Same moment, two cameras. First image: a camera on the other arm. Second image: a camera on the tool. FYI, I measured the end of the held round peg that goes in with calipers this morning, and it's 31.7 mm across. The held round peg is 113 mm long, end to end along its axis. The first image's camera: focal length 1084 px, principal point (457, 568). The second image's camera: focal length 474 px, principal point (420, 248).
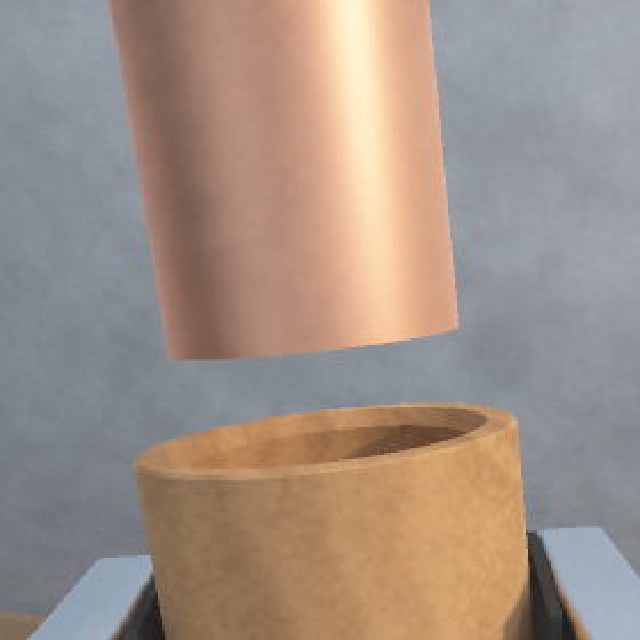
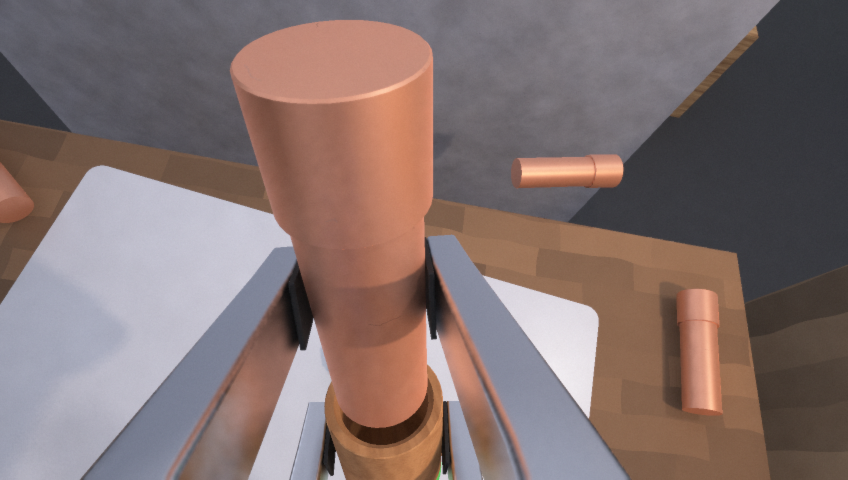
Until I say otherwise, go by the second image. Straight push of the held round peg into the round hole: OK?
Yes. It's lined up and straight, so slide it straight in.
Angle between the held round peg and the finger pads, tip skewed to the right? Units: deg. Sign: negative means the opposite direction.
0
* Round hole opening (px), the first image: (327, 434)
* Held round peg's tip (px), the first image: (315, 340)
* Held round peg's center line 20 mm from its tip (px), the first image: (290, 147)
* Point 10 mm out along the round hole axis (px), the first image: (316, 344)
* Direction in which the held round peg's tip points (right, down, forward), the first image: [0.10, 0.95, 0.28]
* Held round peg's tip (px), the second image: (381, 383)
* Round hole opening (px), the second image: (383, 398)
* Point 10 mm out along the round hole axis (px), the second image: (381, 384)
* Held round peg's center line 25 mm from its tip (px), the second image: (375, 341)
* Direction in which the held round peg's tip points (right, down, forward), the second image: [0.02, 0.72, 0.69]
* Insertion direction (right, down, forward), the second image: [0.02, 0.72, 0.69]
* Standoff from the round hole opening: 10.4 mm
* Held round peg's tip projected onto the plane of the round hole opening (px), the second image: (383, 398)
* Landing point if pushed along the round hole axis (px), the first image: (327, 434)
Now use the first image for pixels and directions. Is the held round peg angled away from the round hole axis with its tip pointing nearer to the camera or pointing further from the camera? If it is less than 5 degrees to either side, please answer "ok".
ok
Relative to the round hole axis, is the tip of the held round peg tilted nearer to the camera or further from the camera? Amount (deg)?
0 degrees
